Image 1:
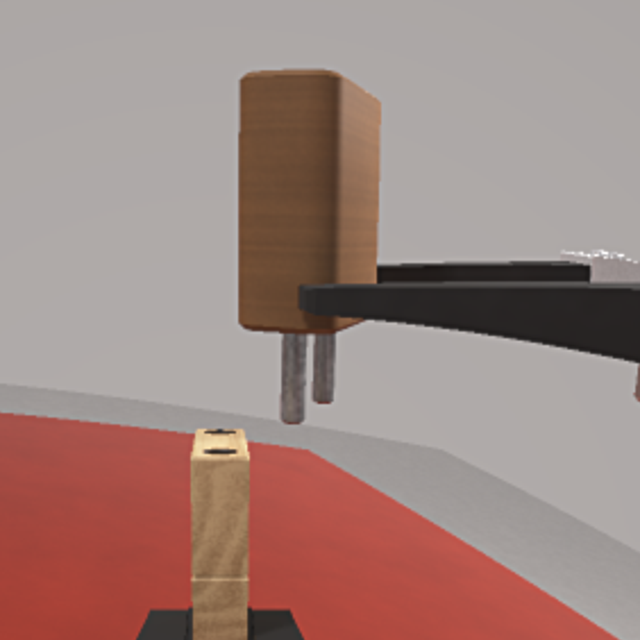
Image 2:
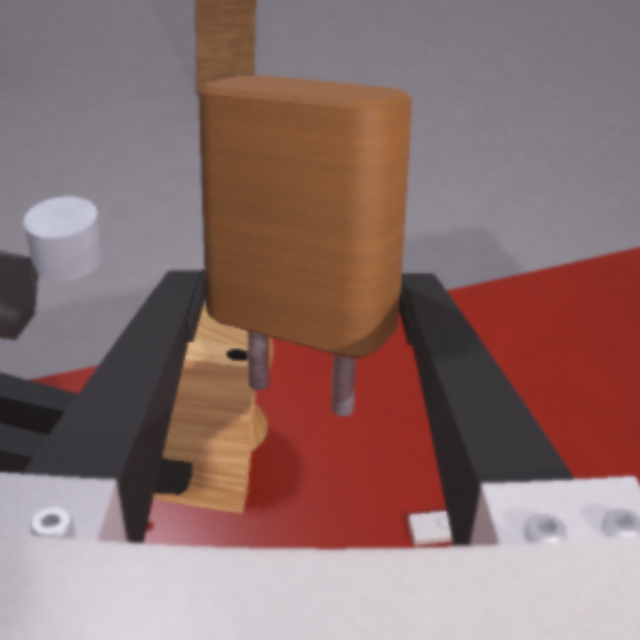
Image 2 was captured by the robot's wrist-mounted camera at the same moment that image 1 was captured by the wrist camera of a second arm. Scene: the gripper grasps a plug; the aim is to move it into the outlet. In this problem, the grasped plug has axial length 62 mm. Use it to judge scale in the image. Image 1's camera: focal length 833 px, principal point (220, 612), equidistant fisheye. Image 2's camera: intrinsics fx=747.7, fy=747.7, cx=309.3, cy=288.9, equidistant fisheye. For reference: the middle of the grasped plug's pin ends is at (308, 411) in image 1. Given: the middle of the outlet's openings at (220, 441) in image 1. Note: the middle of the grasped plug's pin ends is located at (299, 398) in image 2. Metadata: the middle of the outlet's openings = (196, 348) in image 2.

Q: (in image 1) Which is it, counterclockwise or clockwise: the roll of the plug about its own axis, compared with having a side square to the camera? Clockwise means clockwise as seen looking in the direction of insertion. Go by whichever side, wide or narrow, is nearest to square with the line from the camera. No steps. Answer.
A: Clockwise
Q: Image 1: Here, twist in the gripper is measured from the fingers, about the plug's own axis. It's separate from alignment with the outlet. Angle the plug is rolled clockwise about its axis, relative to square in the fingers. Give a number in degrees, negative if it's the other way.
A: 28
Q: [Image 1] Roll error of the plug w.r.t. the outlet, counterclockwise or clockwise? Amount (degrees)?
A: Clockwise, 23 deg
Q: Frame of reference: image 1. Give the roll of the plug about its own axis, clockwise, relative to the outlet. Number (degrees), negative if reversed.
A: 23
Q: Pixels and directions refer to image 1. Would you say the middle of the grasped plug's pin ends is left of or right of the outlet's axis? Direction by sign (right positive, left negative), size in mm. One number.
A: 15.3
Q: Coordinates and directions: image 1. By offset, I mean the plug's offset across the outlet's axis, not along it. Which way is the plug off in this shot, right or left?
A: It's off to the right.
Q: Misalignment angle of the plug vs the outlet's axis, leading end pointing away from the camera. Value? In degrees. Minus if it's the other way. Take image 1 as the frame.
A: 5
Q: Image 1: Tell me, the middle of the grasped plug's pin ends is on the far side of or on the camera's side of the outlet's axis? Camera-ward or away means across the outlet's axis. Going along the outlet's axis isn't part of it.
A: Far side
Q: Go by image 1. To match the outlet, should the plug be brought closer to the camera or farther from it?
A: Closer
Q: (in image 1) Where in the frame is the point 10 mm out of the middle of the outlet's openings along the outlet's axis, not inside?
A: (220, 379)
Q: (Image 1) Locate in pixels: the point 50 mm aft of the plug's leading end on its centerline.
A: (314, 146)
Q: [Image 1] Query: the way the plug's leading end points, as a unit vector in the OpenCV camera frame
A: [0.00, 0.89, 0.45]
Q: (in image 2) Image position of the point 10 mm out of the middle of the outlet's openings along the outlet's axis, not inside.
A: (198, 308)
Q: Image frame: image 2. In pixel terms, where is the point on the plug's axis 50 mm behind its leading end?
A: (302, 152)
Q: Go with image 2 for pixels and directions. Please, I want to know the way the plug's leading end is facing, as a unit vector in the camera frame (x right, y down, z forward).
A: [-0.02, 0.91, 0.41]
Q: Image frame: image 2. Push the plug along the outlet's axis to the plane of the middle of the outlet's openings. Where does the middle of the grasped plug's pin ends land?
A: (298, 405)
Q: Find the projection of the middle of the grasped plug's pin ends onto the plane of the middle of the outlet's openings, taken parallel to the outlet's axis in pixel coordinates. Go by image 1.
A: (308, 420)
